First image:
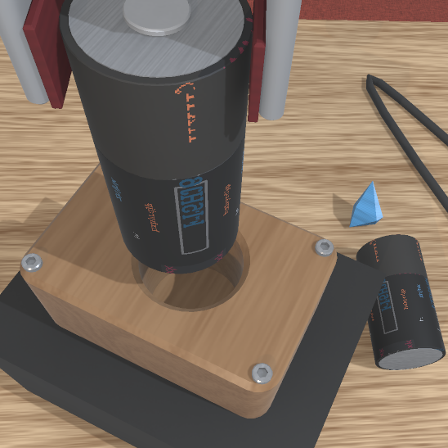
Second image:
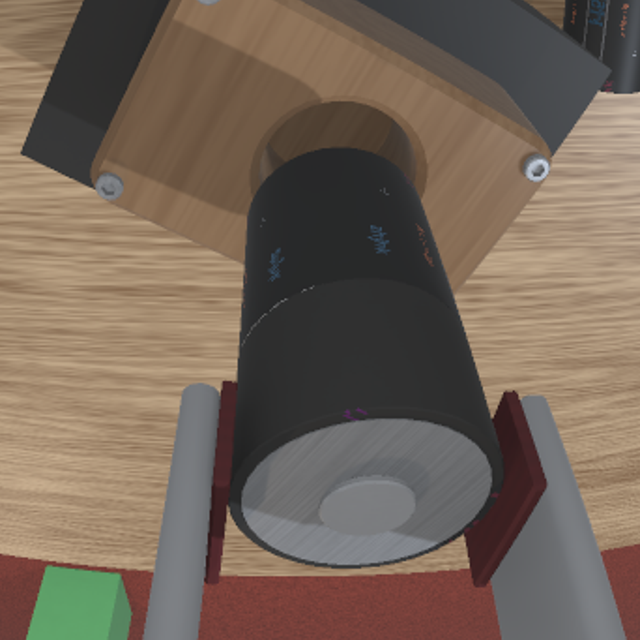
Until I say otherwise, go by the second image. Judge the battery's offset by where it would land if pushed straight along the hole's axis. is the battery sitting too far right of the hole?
no
